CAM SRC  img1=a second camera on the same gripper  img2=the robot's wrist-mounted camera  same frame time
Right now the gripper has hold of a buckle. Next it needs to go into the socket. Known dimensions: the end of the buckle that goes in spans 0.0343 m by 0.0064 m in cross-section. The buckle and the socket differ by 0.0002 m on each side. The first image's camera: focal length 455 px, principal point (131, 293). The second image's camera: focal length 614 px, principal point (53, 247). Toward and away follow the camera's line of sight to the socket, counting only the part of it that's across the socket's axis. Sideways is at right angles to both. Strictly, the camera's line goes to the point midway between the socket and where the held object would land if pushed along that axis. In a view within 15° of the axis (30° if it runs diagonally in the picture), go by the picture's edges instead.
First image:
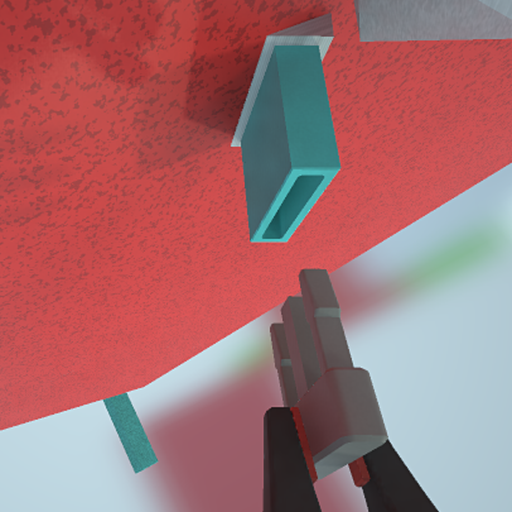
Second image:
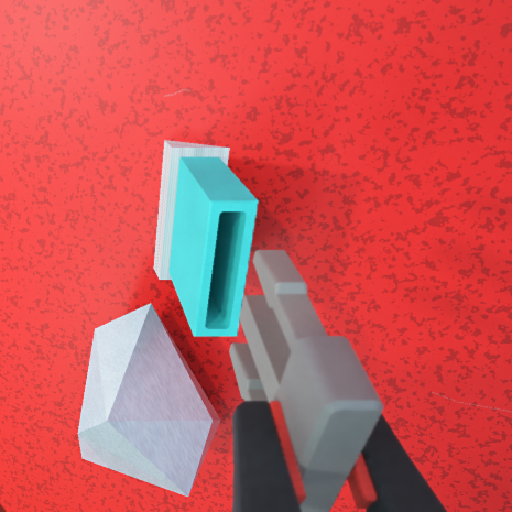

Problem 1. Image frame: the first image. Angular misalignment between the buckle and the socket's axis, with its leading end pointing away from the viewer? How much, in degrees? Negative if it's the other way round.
12

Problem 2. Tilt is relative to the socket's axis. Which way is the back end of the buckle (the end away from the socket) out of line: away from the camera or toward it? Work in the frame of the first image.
Toward it

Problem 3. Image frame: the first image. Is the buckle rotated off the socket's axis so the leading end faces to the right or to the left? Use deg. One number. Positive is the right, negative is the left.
-5

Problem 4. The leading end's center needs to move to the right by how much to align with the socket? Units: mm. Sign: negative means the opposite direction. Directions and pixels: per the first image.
1

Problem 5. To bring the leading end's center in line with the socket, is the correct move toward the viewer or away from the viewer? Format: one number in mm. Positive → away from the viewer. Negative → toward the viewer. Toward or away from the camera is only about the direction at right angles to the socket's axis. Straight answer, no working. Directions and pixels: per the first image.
-5

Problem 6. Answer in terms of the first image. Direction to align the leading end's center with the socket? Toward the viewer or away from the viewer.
Toward
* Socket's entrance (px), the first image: (289, 211)
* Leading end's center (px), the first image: (295, 301)
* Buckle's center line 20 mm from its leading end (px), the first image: (310, 369)
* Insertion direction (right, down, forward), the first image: [0.00, -0.94, 0.35]
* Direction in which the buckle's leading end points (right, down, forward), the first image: [0.01, -0.84, 0.54]
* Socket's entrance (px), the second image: (224, 272)
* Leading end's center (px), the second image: (255, 305)
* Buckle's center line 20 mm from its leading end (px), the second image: (282, 374)
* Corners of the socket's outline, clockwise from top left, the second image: (219, 211), (246, 211), (229, 329), (204, 329)
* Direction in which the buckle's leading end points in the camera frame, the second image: [-0.01, -0.61, 0.80]
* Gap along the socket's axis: 26 mm
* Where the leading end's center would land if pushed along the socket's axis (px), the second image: (225, 255)
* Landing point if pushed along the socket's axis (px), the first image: (284, 219)

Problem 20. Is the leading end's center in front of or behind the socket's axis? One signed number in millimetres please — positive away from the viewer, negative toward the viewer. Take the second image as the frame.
-4

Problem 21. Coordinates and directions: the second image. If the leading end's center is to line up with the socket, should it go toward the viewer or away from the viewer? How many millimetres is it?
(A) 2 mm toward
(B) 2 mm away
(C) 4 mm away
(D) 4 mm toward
C
